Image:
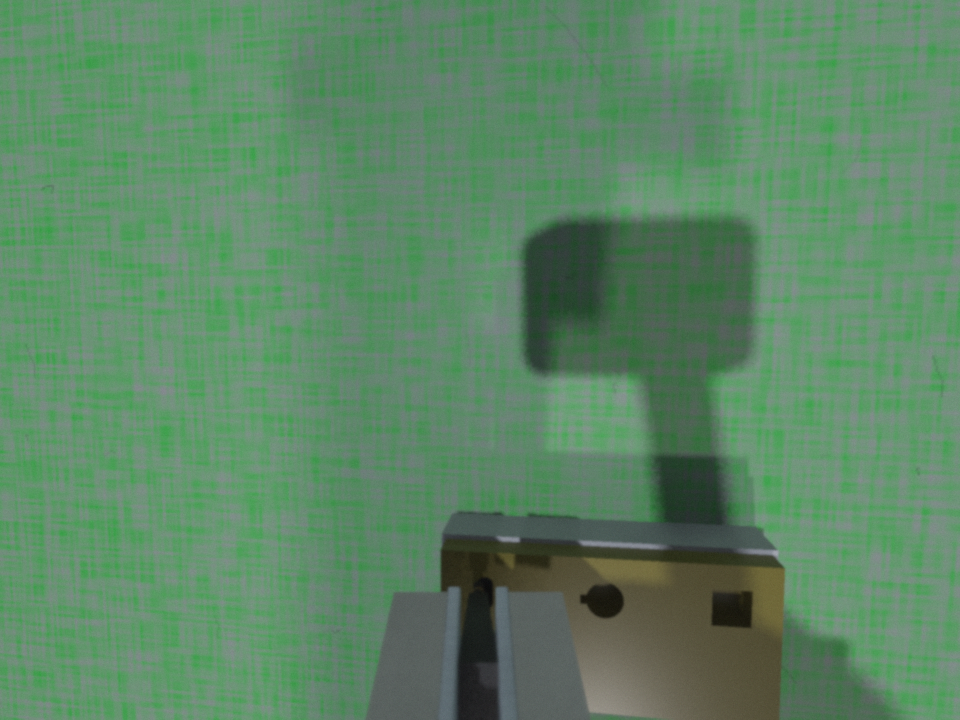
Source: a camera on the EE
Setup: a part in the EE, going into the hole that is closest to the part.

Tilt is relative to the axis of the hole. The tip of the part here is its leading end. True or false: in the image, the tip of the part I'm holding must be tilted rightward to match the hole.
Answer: True
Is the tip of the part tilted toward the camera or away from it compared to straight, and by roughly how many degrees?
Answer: Away from the camera, 5°
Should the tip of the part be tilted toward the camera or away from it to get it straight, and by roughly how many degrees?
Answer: Toward the camera, 5°
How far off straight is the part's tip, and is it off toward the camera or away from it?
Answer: 5°, away from the camera
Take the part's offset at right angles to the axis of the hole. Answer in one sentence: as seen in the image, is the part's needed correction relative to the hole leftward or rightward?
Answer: Its needed correction is rightward.
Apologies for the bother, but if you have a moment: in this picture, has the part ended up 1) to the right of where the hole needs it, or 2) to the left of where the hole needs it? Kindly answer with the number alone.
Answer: 2
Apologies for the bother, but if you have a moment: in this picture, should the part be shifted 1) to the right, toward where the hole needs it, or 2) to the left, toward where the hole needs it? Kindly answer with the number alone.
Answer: 1
